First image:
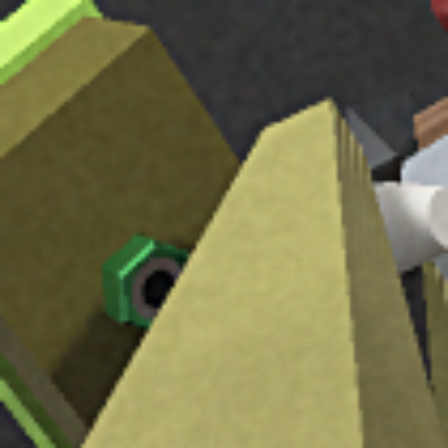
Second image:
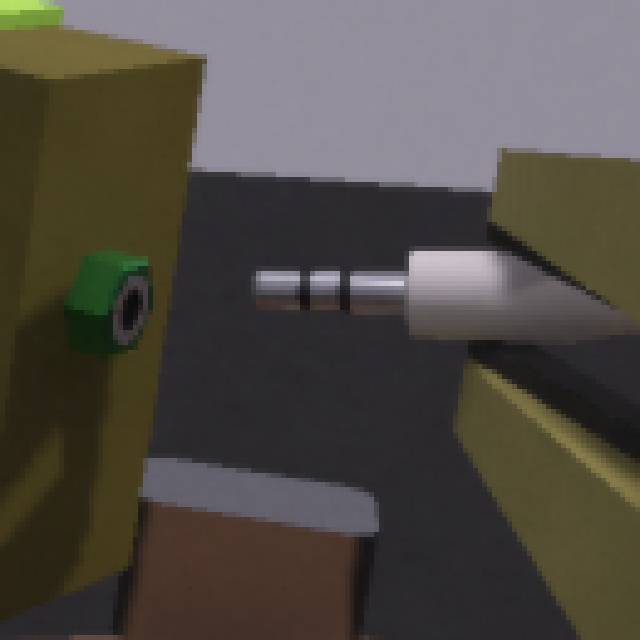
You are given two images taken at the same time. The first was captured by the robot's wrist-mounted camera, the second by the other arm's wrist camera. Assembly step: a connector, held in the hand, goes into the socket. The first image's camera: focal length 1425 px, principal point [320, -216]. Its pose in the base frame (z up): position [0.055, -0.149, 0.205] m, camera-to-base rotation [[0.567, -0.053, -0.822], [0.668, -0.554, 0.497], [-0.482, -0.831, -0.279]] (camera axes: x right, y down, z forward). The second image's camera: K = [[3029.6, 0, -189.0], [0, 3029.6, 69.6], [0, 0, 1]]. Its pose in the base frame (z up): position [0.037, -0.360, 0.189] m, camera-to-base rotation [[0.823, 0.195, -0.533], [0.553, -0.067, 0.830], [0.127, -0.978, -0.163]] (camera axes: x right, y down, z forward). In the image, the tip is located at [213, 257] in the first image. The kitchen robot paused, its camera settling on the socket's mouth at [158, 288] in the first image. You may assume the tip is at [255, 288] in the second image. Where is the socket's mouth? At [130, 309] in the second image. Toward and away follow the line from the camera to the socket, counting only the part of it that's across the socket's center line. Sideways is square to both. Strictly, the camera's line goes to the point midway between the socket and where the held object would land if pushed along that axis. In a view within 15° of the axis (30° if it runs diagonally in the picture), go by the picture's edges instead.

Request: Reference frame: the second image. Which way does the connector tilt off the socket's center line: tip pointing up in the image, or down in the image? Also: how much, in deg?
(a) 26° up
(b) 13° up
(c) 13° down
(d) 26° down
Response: c
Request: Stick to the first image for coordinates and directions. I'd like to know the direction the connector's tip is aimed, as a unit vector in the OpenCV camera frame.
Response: [-0.64, 0.33, 0.70]
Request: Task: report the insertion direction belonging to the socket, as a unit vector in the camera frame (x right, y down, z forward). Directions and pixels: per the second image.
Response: [-0.82, -0.20, 0.53]
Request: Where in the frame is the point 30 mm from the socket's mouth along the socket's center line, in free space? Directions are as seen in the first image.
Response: [317, 368]
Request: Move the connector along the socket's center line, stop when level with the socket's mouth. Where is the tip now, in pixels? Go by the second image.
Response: [156, 262]
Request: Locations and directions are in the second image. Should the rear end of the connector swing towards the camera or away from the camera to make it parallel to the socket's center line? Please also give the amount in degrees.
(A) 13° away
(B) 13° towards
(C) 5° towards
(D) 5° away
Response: B
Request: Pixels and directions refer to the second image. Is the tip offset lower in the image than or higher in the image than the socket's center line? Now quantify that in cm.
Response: 0.47 cm higher
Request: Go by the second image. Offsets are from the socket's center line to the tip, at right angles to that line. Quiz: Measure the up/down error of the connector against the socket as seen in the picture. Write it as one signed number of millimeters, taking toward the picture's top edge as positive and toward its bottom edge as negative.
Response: +4.7 mm
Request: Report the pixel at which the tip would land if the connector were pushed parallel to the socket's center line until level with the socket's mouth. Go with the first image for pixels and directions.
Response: [165, 236]
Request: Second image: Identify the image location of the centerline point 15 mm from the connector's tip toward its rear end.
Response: [423, 294]
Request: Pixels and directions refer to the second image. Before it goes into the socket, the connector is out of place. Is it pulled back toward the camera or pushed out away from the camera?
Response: Pushed out
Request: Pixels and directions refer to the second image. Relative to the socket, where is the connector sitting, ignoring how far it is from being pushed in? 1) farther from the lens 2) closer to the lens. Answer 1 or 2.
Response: 1
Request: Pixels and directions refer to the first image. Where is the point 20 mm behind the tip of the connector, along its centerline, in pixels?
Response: [341, 235]
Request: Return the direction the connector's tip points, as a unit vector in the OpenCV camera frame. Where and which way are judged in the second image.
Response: [-0.95, -0.01, 0.31]
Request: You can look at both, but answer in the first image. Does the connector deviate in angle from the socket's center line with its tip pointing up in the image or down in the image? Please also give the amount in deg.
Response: 18° down
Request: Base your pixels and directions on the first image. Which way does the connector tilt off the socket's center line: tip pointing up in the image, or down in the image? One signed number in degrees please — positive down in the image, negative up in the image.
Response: 18
